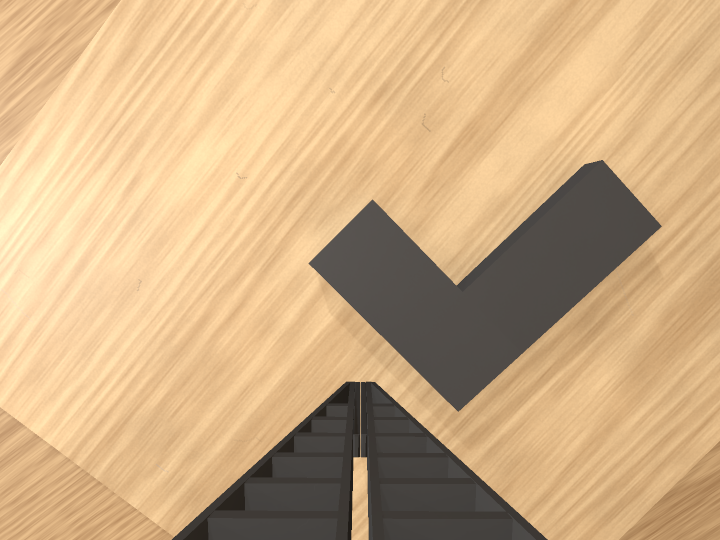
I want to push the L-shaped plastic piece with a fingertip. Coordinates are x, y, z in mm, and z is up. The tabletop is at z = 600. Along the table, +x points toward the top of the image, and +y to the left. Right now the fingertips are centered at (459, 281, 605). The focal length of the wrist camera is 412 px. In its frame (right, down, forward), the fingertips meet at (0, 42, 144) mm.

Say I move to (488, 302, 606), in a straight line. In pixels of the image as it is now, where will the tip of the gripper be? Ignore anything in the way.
(299, 309)

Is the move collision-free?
Yes
